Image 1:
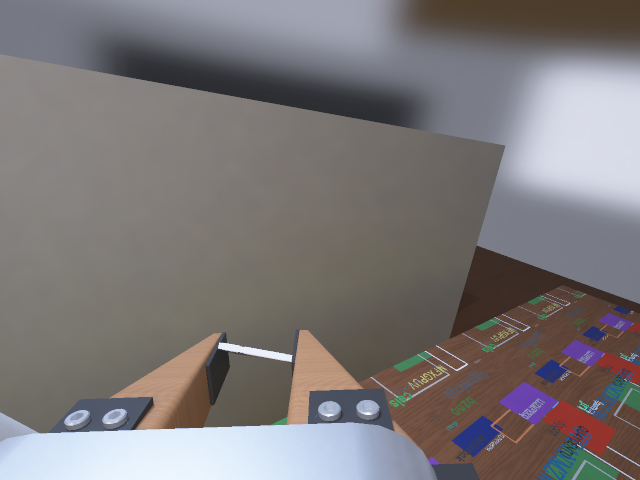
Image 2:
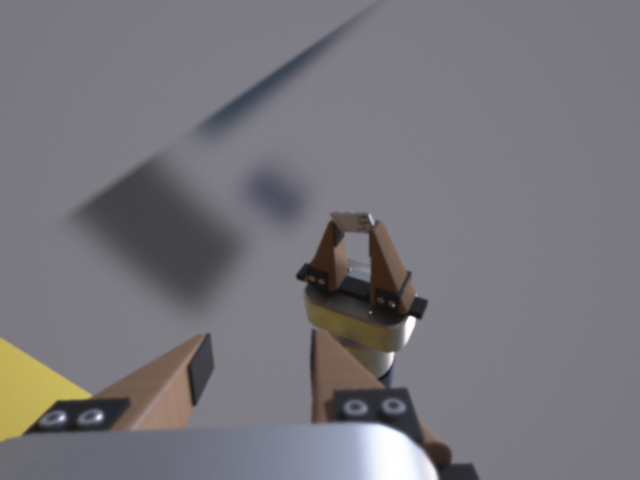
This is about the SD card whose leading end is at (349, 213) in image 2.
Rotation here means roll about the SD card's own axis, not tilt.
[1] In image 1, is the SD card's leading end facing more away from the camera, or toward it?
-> away
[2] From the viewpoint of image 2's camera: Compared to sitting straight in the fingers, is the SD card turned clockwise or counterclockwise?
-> counterclockwise
